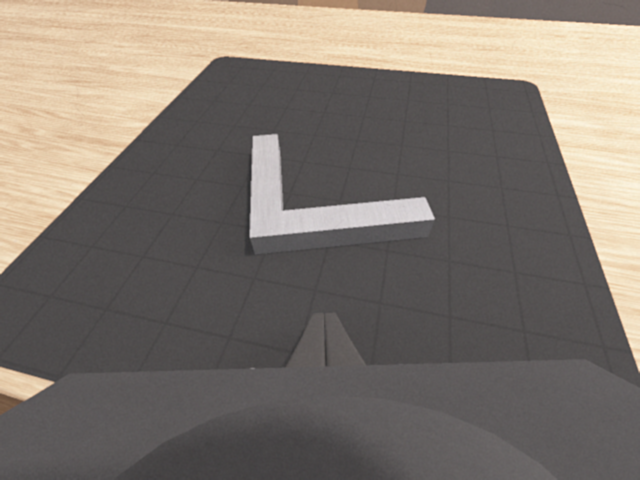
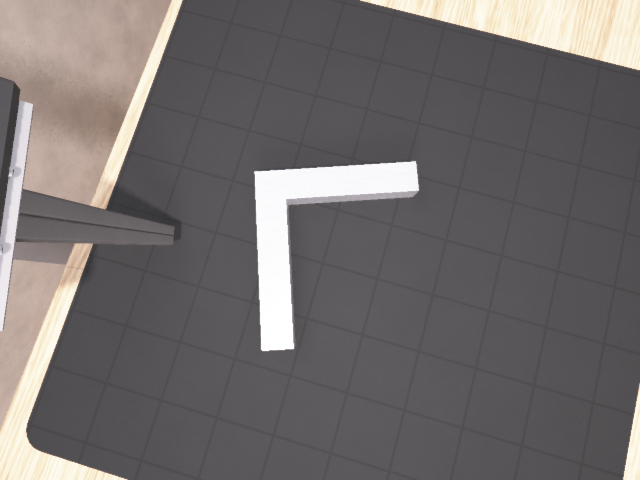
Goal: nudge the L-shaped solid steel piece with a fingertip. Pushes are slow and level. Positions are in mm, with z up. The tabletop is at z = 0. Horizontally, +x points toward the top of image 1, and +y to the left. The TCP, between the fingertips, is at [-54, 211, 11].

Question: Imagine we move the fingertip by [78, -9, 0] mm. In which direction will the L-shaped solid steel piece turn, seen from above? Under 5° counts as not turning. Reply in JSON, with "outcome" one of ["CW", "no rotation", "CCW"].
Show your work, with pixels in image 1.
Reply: The push goes from [324, 322] to [338, 204].
In image 1, it goes mostly up.
The center of mass is at [306, 203].
The push's line passes right of the center of mass.
Pushing up, right of the center of mass, turns it counterclockwise.
Answer: {"outcome": "CCW"}
